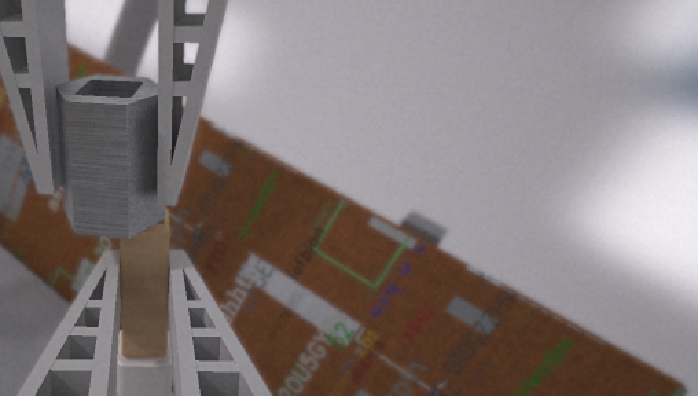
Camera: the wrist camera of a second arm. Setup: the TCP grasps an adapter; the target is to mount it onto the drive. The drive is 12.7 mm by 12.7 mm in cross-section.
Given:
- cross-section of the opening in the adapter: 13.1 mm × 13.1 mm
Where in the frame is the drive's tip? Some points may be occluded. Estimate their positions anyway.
(144, 214)

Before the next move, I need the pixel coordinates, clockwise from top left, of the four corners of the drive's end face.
(124, 204), (164, 204), (166, 224), (123, 224)

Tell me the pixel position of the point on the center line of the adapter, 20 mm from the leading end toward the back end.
(111, 140)

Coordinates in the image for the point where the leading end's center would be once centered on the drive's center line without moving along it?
(144, 213)

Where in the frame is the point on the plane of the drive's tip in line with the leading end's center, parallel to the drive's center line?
(113, 215)

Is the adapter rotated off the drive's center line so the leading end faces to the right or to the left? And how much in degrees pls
0°

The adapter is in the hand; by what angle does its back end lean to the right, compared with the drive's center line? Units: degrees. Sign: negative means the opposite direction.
0

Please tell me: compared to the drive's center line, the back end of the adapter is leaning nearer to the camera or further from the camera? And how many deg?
0°

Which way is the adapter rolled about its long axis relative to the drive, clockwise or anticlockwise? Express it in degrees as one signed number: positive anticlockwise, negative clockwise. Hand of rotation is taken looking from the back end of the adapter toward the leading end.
-12

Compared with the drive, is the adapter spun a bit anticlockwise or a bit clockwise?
clockwise

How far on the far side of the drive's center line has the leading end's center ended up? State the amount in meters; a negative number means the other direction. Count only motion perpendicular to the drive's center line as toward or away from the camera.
-0.0001
